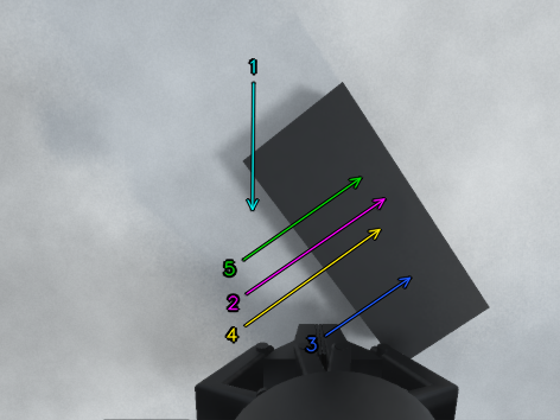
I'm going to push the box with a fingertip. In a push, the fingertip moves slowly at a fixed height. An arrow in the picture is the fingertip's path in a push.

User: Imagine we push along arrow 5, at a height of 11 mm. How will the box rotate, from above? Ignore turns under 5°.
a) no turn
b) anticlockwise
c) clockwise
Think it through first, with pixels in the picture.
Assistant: The push goes from (243, 259) to (360, 178).
In the picture, it goes mostly right.
The center of mass is at (366, 233).
The push's line passes above the center of mass.
Pushing right, above the center of mass, turns it clockwise.
Answer: c
